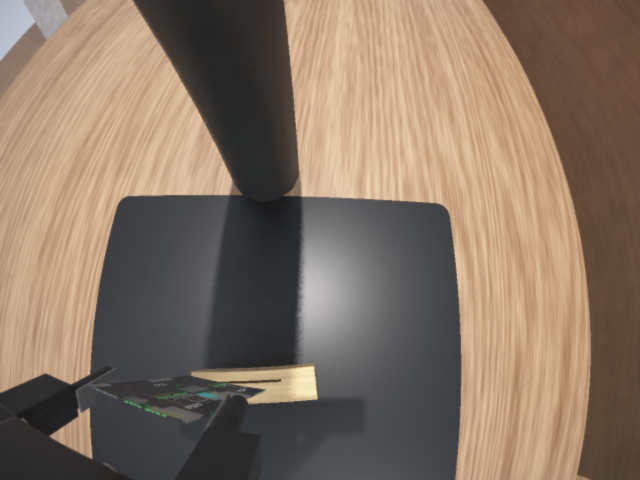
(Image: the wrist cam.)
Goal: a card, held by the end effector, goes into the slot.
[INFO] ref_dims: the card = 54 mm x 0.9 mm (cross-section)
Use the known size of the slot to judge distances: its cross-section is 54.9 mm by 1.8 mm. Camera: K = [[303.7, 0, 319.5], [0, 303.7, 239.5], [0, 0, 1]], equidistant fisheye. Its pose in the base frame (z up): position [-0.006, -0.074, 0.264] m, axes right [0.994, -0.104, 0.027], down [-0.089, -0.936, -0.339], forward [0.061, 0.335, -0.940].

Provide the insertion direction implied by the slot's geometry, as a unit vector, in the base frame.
[0.00, 0.00, -1.00]
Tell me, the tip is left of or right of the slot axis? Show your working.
Tip at (225, 383), slot at (244, 382)
Gap along the axis ≈ 37.1 mm
Pushed straight in, it lands at (239, 377)
Its miss has a component of 5.3 px left
Scale that way ≈ 1.31 px/mm
Offset = 5.3 / 1.31 = 4.0 mm
Answer: left
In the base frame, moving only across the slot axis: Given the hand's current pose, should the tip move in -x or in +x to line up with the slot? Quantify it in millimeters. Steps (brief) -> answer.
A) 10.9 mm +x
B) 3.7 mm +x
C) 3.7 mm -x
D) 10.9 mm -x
Move right ≈ 4.0 mm, along [0.99, -0.10, 0.00]
Move down in the image ≈ 3.0 mm, along [-0.10, -0.99, 0.00]
x: 4.0 × 0.99 + 3.0 × -0.1 = 3.7 mm
Answer: B
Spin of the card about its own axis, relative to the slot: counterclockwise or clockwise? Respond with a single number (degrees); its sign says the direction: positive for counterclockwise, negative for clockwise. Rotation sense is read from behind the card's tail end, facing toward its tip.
-9
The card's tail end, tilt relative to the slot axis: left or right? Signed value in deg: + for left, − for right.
10
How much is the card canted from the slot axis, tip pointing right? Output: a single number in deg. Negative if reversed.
10
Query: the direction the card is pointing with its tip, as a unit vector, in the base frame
[0.18, 0.00, -0.98]
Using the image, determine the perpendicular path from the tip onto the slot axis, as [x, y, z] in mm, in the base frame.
[3.7, -3.4, 0.0]
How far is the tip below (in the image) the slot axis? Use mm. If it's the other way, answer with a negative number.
-3.0
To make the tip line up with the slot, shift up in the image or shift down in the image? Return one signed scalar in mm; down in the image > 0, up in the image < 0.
3.0
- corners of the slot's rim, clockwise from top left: (209, 381), (280, 379), (280, 381), (210, 383)
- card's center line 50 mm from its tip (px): (180, 393)
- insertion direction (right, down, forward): [-0.03, 0.34, 0.94]
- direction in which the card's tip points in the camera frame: [0.15, 0.32, 0.94]
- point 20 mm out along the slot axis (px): (237, 385)
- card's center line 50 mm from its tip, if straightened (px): (196, 394)
